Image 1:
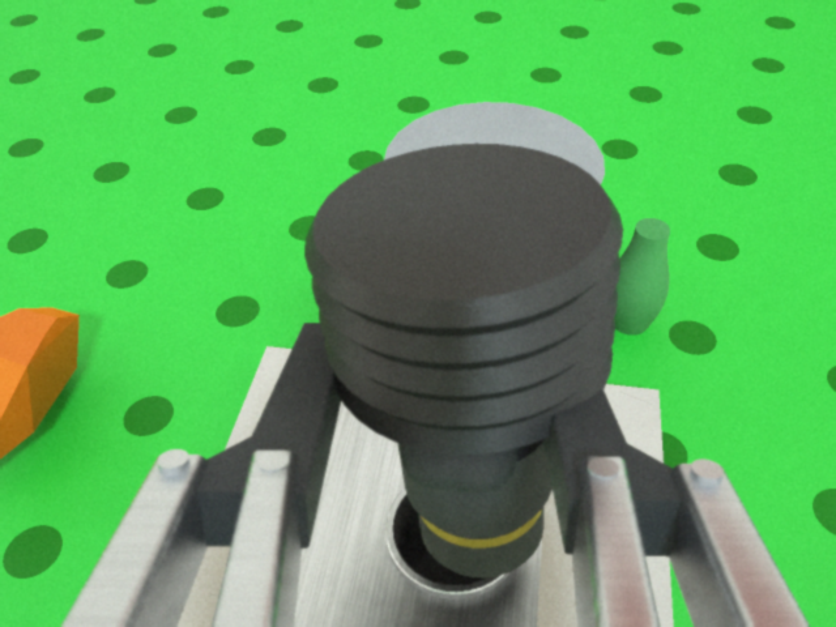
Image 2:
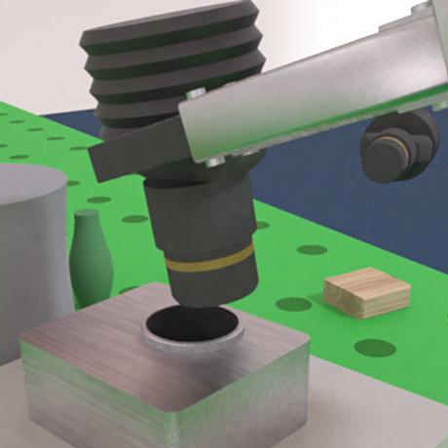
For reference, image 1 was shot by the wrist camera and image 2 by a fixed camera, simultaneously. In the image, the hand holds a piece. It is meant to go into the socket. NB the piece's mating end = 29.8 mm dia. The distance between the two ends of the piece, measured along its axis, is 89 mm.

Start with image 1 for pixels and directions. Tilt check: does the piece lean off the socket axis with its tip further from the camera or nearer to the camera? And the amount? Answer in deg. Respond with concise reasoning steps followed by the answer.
Tip at [482, 525]
50 mm back along its center line: [471, 375]
If it were straight, that would be at [490, 399]
The difference has a component of 25.3 px further from the camera
At about 3.96 px/mm, that's 25.3 / 3.96 = 6.4 mm
Its top leans asin(6.4 / 50) = 7° that way, so its tip points nearer to the camera
So: 7° nearer

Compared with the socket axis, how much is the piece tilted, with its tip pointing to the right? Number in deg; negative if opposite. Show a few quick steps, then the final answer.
Tip at [482, 525]
50 mm back along its center line: [471, 375]
If it were straight, that would be at [490, 399]
The difference has a component of 19.4 px to the left
At about 5.04 px/mm, that's 19.4 / 5.04 = 3.8 mm
Its top leans asin(3.8 / 50) = 4° that way, so its tip points to the right
So: 4

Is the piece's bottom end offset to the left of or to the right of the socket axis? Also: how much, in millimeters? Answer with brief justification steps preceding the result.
Tip at [482, 525], socket at [454, 526]
Gap along the axis ≈ 10.5 mm
Pushed straight in, it lands at [480, 546]
Its miss has a component of 27.4 px to the right
Scale that way ≈ 3.92 px/mm
Offset = 27.4 / 3.92 = 7.0 mm
So: 7.0 mm right

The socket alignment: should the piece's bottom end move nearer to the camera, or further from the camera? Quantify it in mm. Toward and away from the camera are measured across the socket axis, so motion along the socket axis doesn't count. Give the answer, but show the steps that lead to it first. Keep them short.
Image 1: tip at [482, 525], socket at [454, 526]
Image 2: tip at [215, 290], socket at [192, 321]
Let g be the gap along the axis, d the offset away from image 1's camera, and s the offset to the right in image 1
s ≈ 7.0 mm
In image 1 it looks 0.4 mm out along the axis: 0.47 g + 0.88 d - 0.03 s = 0.4
In image 2 it looks 10.4 mm out along the axis: 0.91 g + 0.27 d + 0.32 s = 10.4
Solving: g = 10.4 mm, d = -4.9 mm
So: 4.9 mm further
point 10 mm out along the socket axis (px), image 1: [454, 506]
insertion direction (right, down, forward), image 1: [0.03, 0.69, 0.72]
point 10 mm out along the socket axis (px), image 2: [191, 294]
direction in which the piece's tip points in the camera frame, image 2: [0.17, 0.92, 0.36]
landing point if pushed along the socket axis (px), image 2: [216, 318]
